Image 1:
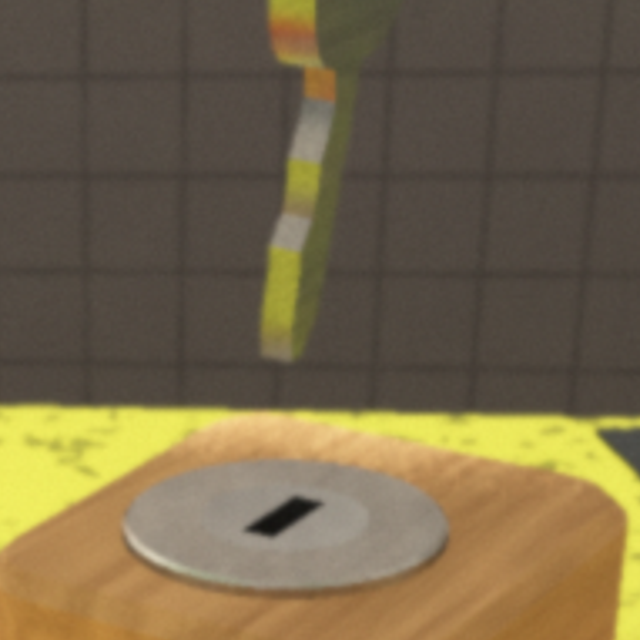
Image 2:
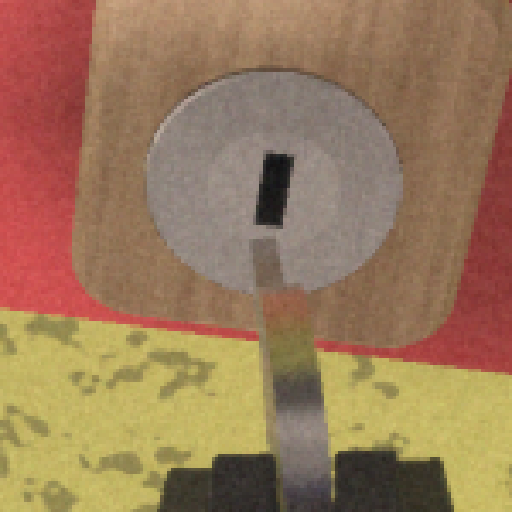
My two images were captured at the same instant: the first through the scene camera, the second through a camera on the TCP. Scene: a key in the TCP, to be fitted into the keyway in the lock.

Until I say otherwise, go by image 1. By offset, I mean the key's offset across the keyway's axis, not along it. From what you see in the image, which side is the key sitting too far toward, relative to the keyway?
The left
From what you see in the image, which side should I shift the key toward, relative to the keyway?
The right
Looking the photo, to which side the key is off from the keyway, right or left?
Left
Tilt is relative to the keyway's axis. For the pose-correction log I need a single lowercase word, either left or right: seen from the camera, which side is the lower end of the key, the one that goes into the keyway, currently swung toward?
left
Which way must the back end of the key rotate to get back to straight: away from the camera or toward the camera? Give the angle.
Toward the camera, 2.7°
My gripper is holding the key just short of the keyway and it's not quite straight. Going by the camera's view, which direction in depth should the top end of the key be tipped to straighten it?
Toward the camera
